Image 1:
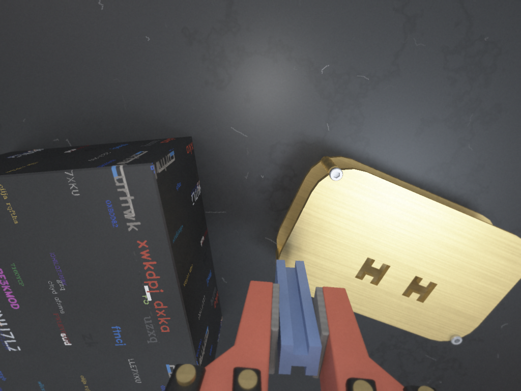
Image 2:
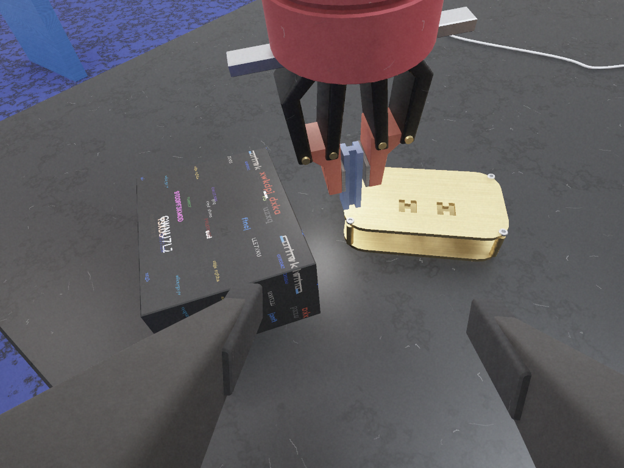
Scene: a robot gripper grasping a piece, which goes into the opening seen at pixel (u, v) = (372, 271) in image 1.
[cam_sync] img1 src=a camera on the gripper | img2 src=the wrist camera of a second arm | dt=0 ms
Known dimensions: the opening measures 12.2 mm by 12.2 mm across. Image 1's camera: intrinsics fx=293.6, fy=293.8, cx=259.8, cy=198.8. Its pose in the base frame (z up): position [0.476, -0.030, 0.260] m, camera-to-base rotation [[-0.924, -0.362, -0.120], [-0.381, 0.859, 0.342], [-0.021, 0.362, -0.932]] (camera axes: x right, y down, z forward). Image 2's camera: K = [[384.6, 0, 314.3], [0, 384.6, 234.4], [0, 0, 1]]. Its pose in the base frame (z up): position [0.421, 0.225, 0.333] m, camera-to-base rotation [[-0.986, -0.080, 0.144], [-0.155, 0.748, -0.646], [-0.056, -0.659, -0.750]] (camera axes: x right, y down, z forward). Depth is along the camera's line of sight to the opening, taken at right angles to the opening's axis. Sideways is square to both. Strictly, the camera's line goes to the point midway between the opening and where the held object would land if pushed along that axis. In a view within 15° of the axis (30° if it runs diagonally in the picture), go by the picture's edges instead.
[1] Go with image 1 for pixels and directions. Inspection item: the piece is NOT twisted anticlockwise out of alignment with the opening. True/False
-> False
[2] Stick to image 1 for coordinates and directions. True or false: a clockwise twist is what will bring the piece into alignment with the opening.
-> True
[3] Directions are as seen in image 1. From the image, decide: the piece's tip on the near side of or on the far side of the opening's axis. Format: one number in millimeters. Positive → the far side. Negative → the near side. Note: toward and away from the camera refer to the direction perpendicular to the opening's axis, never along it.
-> -19.9
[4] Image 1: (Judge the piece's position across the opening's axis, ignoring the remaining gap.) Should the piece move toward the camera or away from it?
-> away
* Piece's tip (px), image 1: (289, 271)
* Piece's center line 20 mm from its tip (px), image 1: (292, 303)
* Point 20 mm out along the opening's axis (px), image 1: (388, 300)
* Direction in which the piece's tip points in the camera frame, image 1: [0.02, -0.36, 0.93]
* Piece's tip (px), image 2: (350, 202)
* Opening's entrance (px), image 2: (407, 206)
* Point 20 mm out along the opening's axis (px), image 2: (411, 184)
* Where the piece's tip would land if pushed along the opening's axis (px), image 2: (349, 212)
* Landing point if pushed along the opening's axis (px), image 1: (287, 260)
